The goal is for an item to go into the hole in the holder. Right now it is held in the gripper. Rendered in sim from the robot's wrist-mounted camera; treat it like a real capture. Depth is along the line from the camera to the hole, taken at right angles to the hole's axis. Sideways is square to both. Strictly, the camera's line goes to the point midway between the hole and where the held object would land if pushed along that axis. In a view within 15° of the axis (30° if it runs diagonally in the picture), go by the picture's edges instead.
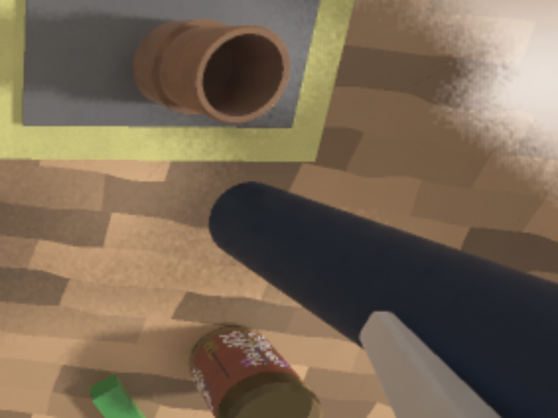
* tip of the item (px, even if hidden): [245, 218]
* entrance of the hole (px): [242, 76]
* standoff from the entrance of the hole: 8.8 mm
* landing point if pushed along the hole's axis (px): [229, 206]
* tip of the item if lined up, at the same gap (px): [261, 79]

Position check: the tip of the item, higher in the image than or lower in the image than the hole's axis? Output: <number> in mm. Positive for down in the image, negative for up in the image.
28.9

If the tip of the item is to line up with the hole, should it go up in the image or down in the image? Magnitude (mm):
28.9 mm up

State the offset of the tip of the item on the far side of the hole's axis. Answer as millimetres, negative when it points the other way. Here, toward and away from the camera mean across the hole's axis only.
15.2

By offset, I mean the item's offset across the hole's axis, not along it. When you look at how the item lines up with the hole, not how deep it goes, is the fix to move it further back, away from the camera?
No

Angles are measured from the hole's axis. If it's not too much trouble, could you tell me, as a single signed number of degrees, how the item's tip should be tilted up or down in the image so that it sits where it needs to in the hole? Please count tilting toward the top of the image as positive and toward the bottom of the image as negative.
+6°

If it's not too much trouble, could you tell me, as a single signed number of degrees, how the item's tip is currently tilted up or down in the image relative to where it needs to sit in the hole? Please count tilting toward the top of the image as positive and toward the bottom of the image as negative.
-6°
